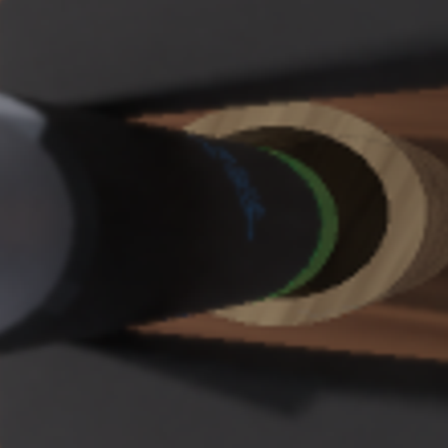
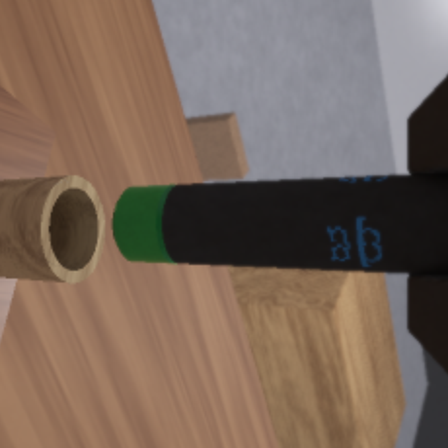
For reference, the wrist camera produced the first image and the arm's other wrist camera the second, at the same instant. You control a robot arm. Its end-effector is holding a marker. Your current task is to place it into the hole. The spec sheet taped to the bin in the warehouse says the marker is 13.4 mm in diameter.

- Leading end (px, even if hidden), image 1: (234, 224)
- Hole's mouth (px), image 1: (270, 213)
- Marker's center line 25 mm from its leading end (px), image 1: (167, 224)
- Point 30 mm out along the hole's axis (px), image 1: (208, 211)
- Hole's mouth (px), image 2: (75, 229)
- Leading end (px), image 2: (129, 224)
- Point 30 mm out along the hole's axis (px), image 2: (230, 230)
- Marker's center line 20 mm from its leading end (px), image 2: (241, 224)
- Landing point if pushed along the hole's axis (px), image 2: (78, 224)
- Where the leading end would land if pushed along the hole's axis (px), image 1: (255, 224)
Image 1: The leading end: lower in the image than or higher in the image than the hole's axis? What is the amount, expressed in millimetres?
1.0 mm lower
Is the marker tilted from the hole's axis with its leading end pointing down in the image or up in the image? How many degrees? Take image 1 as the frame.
0°
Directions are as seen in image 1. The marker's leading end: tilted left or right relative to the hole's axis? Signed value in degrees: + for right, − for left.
+1
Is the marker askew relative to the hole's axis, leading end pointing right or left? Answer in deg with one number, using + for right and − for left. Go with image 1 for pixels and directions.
+1
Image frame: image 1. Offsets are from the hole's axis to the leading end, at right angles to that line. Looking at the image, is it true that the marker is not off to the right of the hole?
Yes
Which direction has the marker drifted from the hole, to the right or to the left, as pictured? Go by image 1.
It has drifted to the left.
